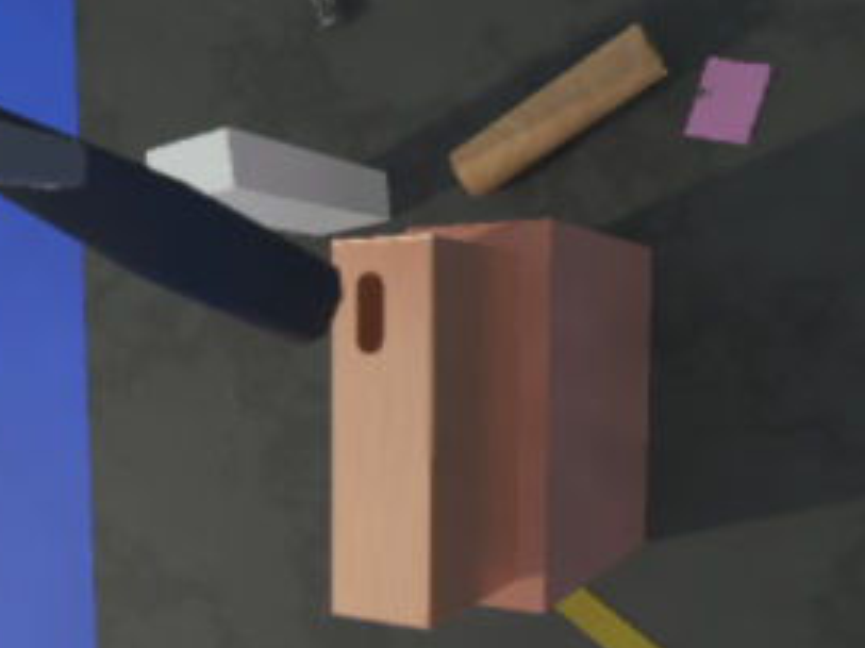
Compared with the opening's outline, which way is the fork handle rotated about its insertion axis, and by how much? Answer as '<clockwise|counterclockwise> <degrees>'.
clockwise 18
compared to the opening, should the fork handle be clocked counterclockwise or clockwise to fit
counterclockwise
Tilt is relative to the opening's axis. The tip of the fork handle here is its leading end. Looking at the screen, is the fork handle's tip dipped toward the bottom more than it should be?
Yes
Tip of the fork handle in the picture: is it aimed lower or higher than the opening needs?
lower
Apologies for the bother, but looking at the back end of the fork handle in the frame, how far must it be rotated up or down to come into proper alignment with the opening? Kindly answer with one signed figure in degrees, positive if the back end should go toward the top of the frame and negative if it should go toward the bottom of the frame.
-14°
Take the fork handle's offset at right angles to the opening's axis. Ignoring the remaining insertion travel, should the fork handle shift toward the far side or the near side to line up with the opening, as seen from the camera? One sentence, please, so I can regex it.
It should shift toward the far side.
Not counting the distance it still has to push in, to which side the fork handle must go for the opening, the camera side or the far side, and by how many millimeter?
To the far side, 5 mm.
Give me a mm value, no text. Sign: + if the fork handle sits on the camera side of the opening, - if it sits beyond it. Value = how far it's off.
5
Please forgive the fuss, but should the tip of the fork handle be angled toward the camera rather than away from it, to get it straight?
No
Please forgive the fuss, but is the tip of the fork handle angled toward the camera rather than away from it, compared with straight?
Yes
